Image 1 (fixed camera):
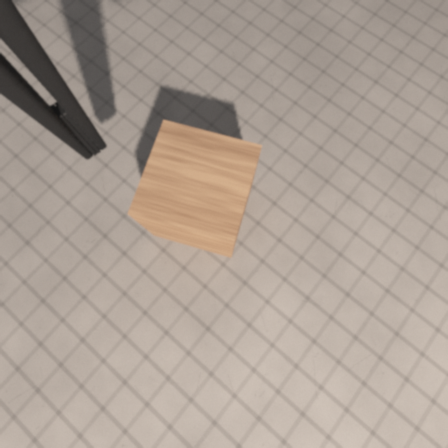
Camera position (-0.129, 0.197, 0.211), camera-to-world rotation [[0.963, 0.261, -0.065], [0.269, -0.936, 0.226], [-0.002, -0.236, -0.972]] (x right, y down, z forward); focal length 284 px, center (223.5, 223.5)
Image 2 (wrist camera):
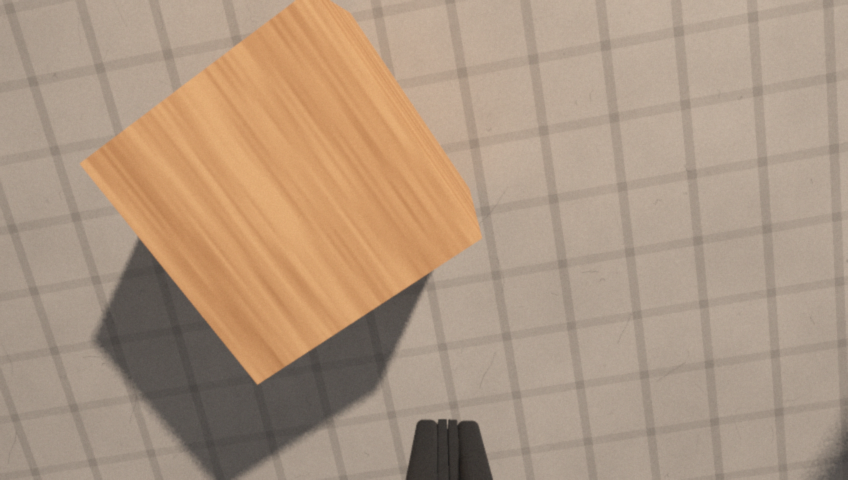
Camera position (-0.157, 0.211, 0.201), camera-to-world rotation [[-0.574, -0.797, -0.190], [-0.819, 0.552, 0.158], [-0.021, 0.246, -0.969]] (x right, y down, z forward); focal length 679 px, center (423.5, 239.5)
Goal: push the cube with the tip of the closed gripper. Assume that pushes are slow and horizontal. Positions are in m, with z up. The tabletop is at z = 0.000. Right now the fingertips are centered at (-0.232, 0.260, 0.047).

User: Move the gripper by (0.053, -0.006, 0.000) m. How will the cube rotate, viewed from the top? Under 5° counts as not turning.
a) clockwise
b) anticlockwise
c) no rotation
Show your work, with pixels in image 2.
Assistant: The push goes from (447, 434) to (339, 255).
In image 2, it goes mostly up.
The center of mass is at (308, 178). Projected to the push's height, it's at (295, 189).
The push's line passes through the center of mass.
Pushing up, through the center of mass, slides it with almost no turn.
Answer: c
